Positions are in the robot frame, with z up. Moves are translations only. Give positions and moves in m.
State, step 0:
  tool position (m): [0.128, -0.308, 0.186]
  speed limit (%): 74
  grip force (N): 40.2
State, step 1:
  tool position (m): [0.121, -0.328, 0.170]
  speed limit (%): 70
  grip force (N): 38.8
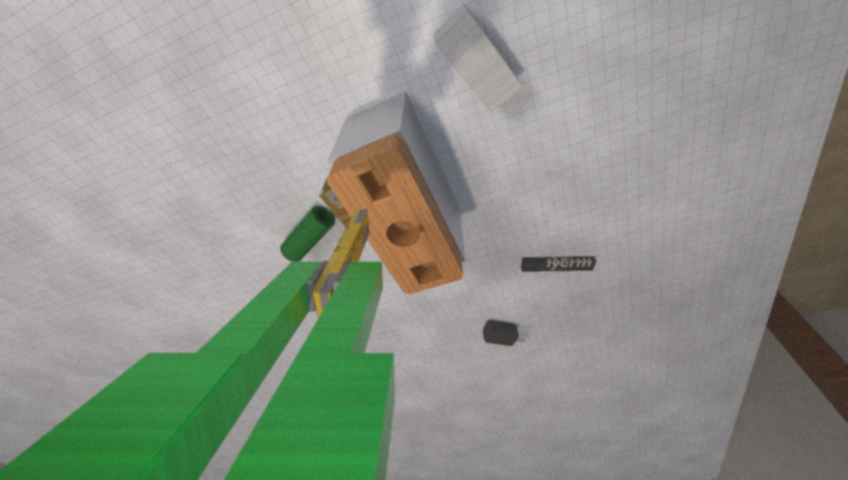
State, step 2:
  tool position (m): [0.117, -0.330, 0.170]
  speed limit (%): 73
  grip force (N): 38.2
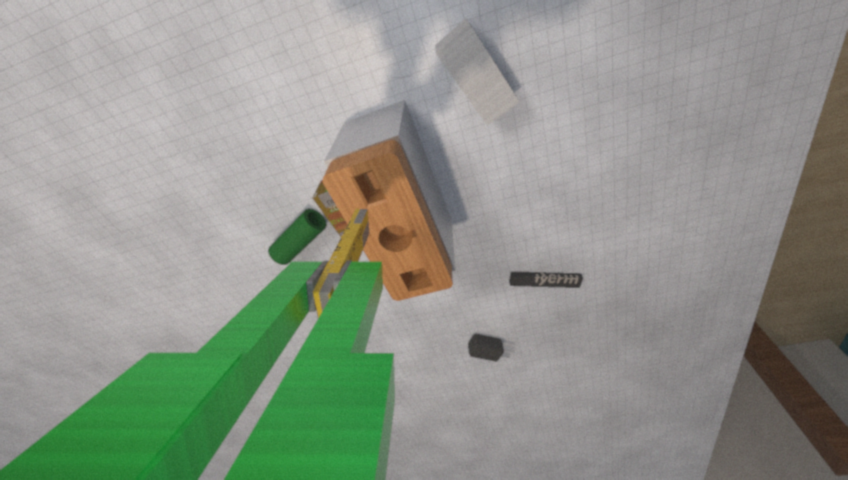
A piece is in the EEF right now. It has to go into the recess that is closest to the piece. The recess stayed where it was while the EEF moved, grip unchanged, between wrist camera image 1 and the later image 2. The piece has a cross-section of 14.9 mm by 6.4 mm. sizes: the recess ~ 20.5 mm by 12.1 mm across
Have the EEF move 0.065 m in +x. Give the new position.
[0.182, -0.330, 0.170]

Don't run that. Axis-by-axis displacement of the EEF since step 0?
[-0.011, -0.022, -0.016]
